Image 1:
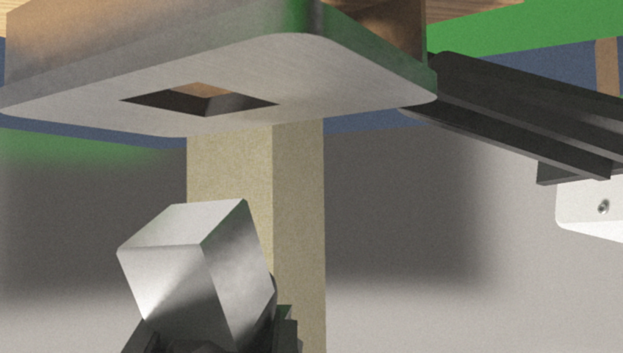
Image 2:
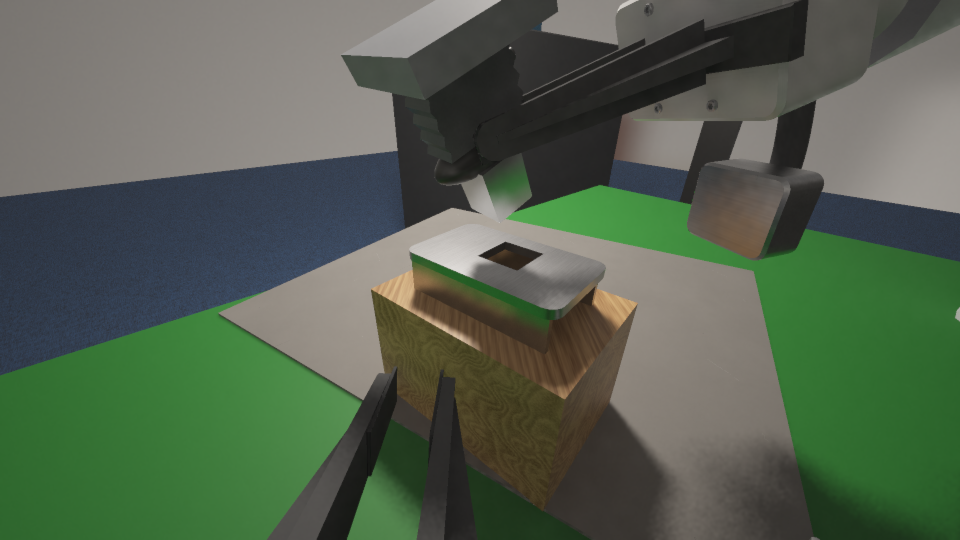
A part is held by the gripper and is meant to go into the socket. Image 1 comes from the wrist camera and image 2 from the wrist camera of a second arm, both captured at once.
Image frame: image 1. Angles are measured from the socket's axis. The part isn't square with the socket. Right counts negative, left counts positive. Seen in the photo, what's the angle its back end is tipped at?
-17.7°
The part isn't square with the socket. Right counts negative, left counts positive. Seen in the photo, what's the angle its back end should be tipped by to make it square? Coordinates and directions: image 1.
17.7°
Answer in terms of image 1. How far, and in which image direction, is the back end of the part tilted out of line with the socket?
17.7° to the right
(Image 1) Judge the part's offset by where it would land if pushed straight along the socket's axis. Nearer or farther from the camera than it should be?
farther
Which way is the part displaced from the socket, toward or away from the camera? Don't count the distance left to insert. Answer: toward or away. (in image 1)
away
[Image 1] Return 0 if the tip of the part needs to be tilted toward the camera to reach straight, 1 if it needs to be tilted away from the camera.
1
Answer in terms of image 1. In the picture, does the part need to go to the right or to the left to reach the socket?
It needs to go to the right.
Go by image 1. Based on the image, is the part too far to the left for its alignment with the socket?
Yes
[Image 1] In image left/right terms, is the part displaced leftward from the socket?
Yes
